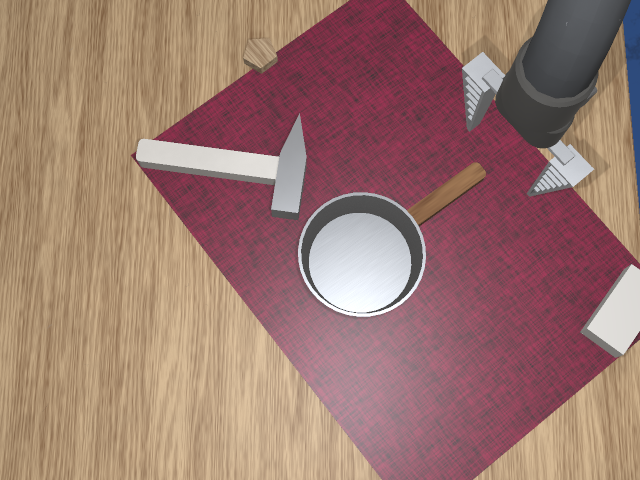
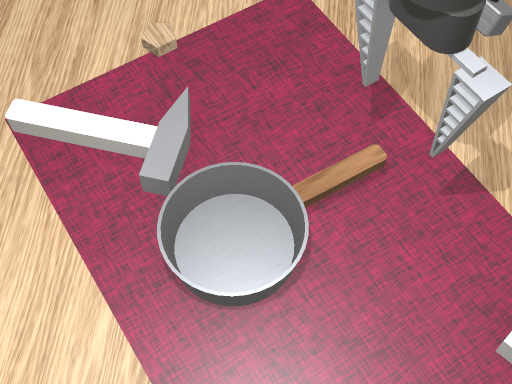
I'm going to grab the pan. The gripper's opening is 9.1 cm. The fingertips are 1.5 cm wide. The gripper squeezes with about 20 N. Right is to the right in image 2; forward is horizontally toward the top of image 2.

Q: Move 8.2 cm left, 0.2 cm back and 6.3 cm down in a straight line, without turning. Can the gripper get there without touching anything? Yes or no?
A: Yes
